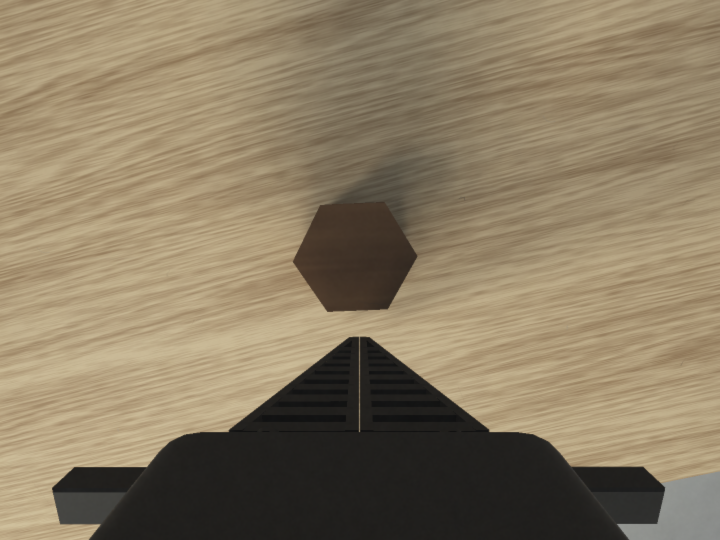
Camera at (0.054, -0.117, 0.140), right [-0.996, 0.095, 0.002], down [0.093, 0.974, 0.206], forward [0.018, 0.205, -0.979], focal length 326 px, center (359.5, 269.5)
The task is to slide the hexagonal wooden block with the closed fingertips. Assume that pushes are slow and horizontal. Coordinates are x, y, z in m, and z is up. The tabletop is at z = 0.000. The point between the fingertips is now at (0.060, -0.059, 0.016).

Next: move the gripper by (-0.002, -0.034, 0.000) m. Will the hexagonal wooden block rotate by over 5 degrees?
No

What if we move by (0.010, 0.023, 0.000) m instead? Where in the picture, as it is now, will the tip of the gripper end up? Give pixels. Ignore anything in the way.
(341, 397)

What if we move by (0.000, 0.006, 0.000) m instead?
(360, 359)

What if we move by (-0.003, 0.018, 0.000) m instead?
(371, 384)

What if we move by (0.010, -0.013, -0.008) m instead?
(332, 311)

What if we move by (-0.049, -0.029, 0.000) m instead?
(478, 265)
